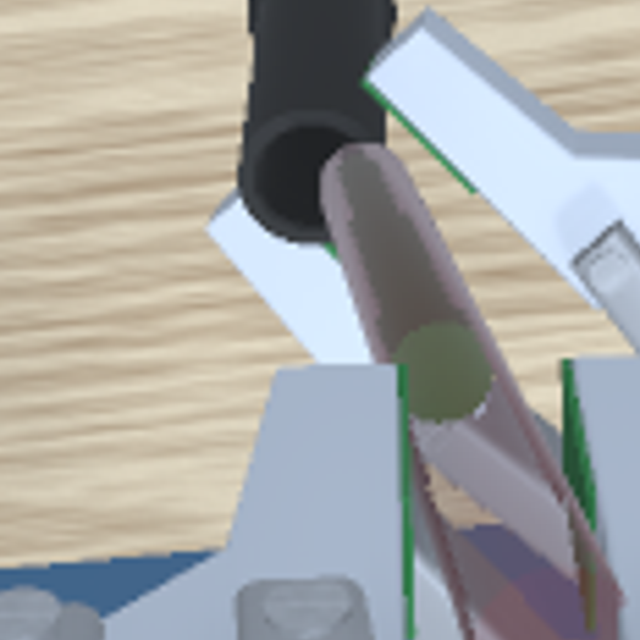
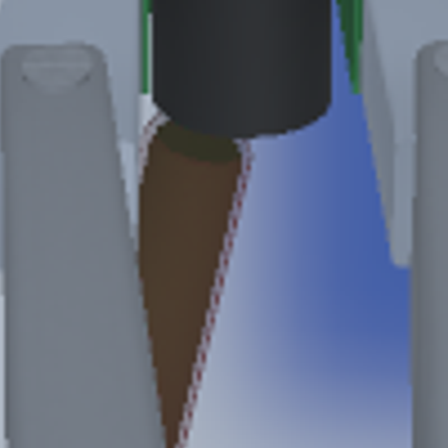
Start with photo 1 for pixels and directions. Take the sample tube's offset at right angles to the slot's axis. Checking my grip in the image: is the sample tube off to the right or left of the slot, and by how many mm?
Right, 5.2 mm
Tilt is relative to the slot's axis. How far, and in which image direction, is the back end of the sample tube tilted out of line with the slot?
6° to the right
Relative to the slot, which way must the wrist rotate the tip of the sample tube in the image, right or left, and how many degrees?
Right, 6 degrees
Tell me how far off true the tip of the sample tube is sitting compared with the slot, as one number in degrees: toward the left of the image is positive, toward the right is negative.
6°
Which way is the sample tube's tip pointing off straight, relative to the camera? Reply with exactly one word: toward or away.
away
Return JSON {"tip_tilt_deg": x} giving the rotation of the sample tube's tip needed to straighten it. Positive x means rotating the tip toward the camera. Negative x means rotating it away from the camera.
{"tip_tilt_deg": 11}
